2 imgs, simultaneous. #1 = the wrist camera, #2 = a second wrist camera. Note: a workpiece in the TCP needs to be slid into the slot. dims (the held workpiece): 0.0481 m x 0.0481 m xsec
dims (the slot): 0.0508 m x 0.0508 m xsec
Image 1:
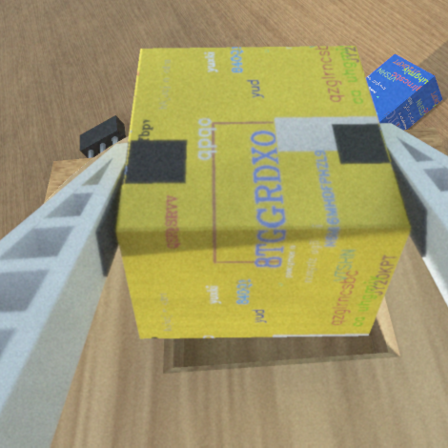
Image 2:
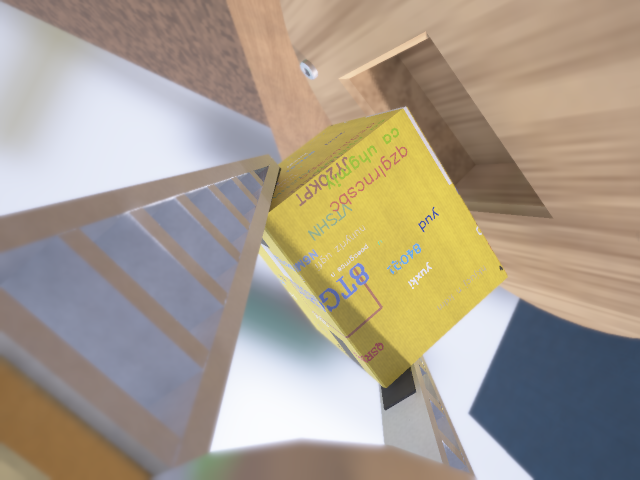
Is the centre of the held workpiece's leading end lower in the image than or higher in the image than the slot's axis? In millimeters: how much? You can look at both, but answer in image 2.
Lower, 6 mm
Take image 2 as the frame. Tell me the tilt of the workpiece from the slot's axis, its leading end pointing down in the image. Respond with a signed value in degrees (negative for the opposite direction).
5
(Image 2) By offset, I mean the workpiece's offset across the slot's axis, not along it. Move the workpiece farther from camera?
Yes
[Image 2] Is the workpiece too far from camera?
No
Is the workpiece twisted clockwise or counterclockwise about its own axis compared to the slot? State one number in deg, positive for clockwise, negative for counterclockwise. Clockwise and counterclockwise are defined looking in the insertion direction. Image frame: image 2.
1
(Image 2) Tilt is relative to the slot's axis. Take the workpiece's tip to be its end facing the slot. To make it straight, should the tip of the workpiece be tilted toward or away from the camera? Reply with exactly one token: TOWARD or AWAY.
TOWARD
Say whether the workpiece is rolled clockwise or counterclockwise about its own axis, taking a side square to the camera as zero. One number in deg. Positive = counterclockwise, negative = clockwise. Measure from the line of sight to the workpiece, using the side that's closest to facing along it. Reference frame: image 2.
-19
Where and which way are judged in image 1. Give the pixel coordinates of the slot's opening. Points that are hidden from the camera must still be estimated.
(268, 260)
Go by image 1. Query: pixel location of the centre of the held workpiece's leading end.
(248, 240)
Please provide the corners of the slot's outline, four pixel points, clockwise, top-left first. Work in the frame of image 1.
(175, 192), (346, 177), (389, 348), (171, 364)
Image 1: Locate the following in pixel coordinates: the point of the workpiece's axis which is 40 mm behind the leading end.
(254, 123)
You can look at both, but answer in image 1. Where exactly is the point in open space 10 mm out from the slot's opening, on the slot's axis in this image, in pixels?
(267, 239)
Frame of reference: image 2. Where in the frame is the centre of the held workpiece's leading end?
(409, 192)
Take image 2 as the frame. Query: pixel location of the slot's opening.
(432, 140)
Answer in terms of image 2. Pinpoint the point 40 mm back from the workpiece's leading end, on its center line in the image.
(295, 286)
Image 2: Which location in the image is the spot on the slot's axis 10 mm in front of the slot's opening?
(408, 163)
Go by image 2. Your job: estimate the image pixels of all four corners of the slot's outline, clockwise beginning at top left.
(344, 82), (426, 41), (543, 212), (436, 203)
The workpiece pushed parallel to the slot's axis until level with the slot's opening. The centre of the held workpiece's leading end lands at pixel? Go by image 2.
(449, 152)
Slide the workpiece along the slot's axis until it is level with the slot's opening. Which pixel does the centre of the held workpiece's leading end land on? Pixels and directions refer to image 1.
(251, 274)
